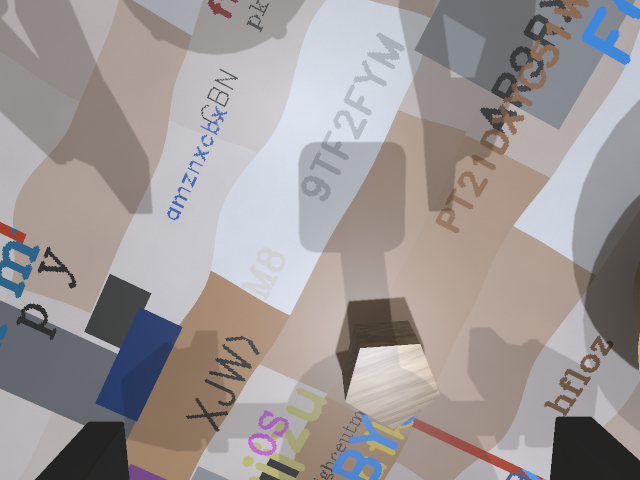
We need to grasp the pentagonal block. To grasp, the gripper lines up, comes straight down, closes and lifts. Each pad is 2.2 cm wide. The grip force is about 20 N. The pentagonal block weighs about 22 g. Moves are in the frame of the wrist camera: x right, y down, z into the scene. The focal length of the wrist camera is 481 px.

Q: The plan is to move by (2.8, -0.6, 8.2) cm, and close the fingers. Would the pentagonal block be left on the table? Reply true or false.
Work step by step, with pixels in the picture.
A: Open fingertips: (270, 358) and (526, 355)
Their height above the table: 3.9 cm
Way in: clear.
Between the pads: nothing. They close 1.0 cm short of it.
Answer: true

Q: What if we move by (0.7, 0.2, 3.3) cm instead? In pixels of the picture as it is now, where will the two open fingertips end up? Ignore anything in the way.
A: (189, 421) and (525, 418)

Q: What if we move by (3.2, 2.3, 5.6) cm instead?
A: (271, 453) and (565, 449)

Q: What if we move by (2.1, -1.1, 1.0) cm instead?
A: (217, 405) and (610, 401)
